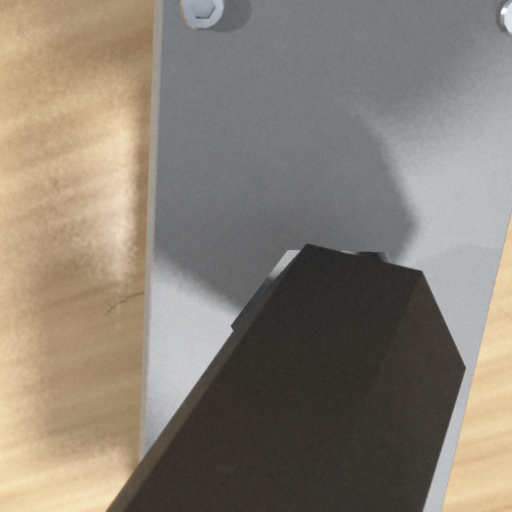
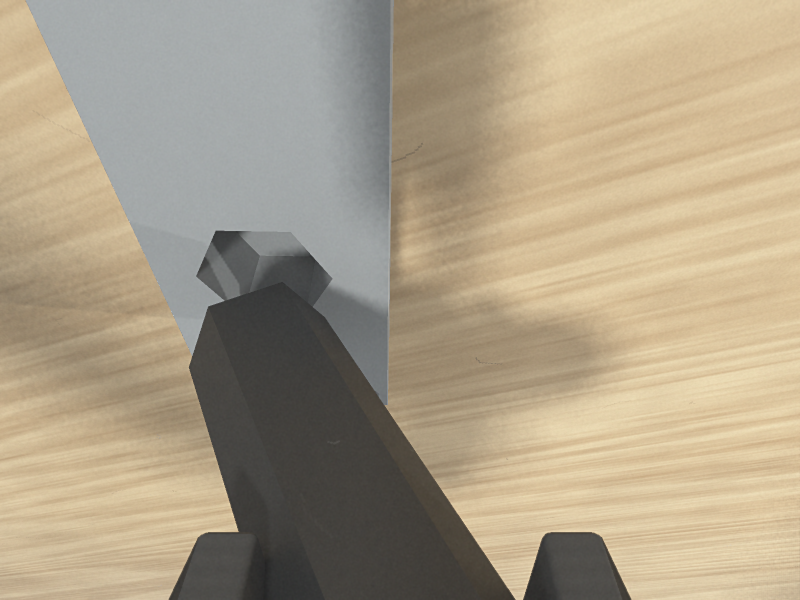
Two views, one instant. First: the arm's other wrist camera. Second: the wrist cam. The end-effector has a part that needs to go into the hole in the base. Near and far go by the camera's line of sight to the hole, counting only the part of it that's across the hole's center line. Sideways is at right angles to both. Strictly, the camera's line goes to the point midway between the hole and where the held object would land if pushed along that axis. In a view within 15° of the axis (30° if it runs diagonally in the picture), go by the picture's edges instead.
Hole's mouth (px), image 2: x=264, y=277
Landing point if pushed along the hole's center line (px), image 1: x=330, y=291

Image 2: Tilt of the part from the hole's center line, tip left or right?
Left

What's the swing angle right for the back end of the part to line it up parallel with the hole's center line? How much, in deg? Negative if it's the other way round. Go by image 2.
-24

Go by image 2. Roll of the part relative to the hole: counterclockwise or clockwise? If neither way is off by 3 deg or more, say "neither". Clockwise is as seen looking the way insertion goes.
neither
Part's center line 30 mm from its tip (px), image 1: x=276, y=485
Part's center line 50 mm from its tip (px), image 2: x=357, y=541
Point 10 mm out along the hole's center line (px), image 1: x=343, y=362

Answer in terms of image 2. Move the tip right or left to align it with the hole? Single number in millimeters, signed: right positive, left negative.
-2.5

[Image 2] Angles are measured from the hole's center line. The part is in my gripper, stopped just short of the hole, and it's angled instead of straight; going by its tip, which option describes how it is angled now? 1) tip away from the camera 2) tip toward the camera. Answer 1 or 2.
1

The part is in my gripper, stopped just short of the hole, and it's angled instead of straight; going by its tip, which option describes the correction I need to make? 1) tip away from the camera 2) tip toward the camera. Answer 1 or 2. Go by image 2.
2
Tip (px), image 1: x=351, y=335

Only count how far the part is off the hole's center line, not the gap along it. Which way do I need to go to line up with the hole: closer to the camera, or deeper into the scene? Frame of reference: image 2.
Closer to the camera.

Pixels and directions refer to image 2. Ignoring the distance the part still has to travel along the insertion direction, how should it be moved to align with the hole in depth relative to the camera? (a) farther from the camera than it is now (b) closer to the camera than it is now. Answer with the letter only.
b
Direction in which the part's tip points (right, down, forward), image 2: [-0.48, -0.54, 0.69]
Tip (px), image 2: x=260, y=340
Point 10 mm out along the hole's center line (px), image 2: x=255, y=310
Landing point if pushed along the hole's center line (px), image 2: x=270, y=297
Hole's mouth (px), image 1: x=327, y=327
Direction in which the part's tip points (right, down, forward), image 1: [0.48, -0.47, 0.74]

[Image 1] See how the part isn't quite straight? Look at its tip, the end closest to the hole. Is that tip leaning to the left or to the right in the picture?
Right
